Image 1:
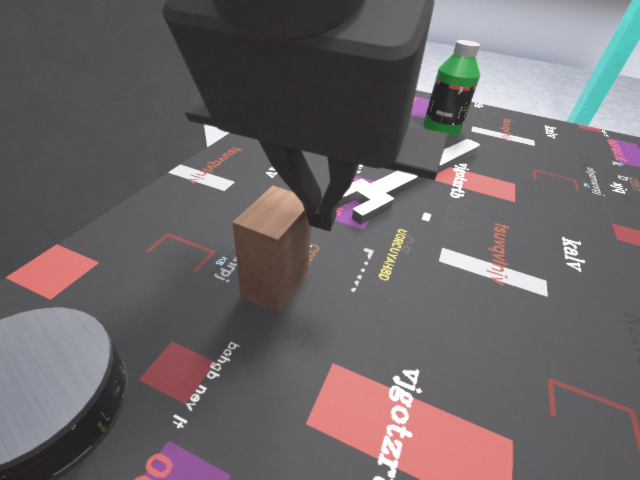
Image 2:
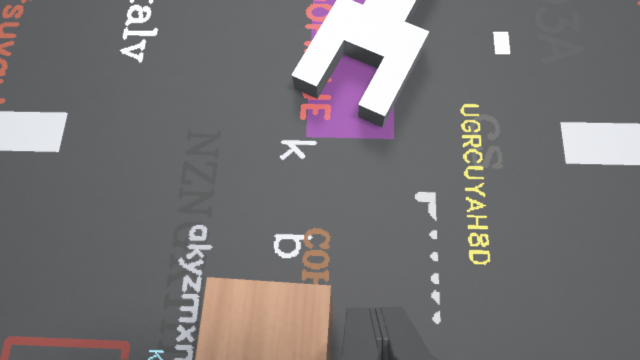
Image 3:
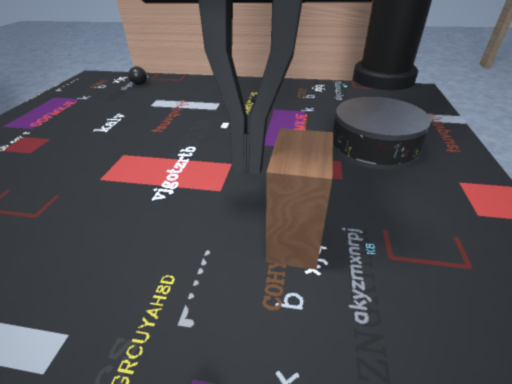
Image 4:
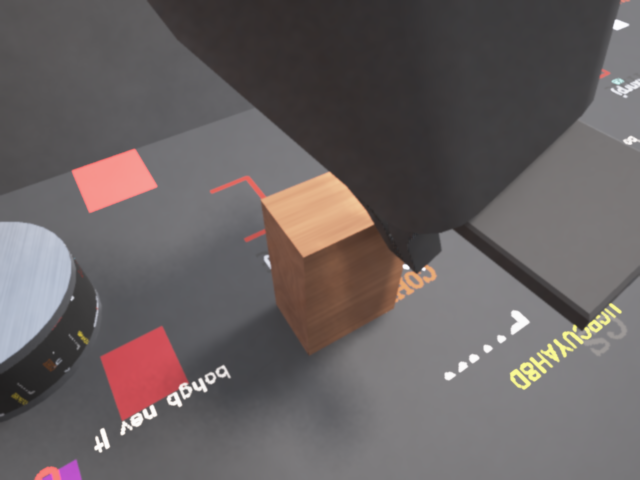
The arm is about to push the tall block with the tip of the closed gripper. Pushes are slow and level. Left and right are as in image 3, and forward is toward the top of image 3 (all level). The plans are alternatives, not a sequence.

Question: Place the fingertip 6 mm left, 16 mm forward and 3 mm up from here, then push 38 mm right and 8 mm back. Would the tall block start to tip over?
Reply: Yes.

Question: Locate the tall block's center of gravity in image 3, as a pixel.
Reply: (298, 199)

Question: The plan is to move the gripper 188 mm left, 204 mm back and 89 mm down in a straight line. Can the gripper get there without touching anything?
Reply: No.

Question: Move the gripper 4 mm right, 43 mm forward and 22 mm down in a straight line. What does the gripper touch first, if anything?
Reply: Nothing

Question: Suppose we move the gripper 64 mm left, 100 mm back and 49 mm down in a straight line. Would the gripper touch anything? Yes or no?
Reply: No

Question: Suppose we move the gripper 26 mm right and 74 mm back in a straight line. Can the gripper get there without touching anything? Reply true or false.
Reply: false

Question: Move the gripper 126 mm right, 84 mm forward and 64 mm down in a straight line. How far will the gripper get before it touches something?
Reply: About 7 mm
